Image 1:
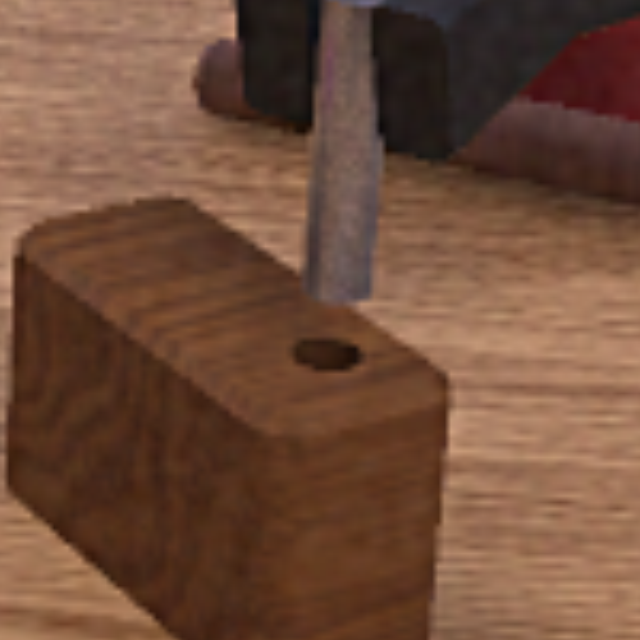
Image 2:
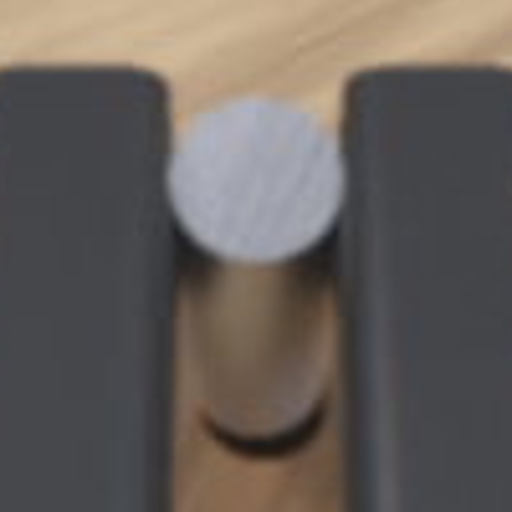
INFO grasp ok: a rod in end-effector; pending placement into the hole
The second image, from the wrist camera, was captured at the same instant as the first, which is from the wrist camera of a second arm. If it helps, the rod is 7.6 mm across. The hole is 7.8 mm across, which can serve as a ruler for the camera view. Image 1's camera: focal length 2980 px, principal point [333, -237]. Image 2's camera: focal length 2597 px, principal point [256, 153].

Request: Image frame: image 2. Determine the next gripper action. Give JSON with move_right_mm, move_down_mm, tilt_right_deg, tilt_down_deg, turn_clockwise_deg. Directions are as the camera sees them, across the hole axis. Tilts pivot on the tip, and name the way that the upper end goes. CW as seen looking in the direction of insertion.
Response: {"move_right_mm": 0.5, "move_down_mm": -0.3, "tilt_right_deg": 0, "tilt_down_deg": 0, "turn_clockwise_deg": 0}
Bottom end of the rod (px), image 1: [337, 288]
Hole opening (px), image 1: [326, 354]
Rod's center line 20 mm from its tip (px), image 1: [350, 110]
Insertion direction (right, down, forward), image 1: [-0.07, 0.96, 0.26]
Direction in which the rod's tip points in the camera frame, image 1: [-0.07, 0.96, 0.26]
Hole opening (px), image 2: [263, 396]
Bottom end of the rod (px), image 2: [256, 369]
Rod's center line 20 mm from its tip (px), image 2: [256, 264]
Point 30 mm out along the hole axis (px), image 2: [265, 243]
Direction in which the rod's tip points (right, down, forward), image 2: [0.00, 0.33, 0.94]
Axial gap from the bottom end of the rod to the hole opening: 7.6 mm
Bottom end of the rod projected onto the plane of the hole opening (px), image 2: [256, 402]
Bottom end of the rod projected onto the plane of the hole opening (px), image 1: [332, 354]
